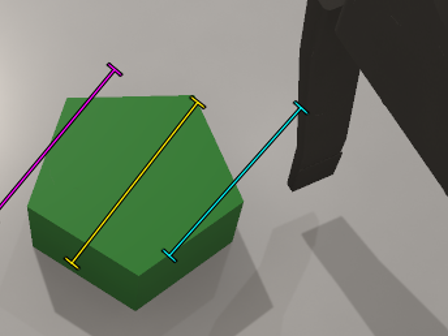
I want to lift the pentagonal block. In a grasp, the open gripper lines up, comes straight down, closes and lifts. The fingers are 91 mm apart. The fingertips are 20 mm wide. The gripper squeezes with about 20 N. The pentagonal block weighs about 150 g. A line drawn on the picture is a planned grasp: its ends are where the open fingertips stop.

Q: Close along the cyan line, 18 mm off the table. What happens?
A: A finger hits the pentagonal block on the way in.
